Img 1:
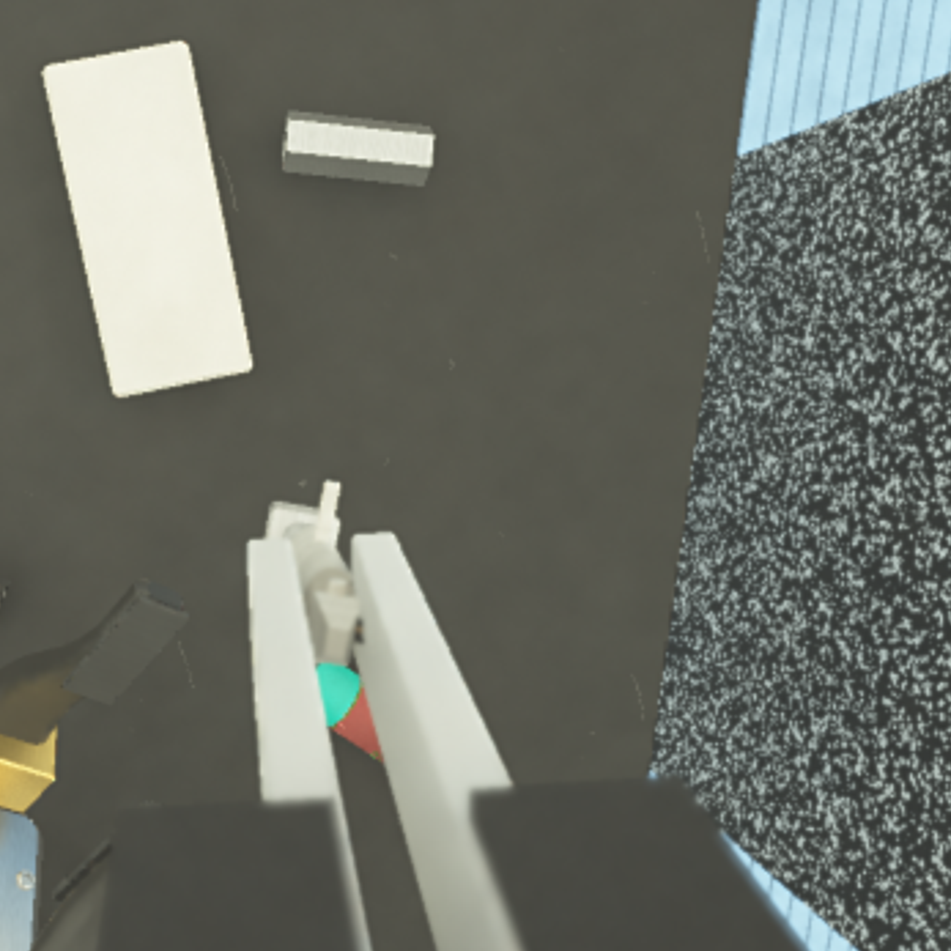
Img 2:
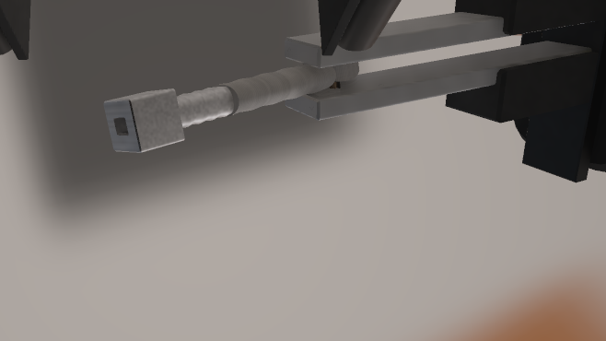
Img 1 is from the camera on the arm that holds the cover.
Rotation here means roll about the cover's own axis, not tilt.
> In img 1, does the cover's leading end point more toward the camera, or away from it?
Away

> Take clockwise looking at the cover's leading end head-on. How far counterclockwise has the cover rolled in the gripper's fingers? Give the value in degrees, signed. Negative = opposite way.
13

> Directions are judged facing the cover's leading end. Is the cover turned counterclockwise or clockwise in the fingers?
Counterclockwise

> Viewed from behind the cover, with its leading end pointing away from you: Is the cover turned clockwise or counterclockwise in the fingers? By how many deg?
Clockwise, 13°
